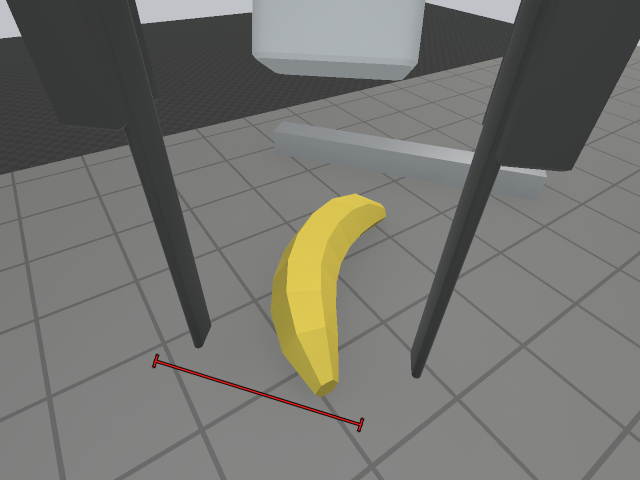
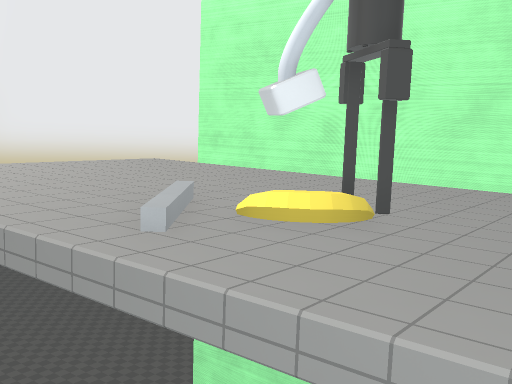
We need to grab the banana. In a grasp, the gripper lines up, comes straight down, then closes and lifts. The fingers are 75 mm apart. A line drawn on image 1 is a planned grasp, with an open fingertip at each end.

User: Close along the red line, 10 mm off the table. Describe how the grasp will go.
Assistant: The fingers miss it, and close on air.
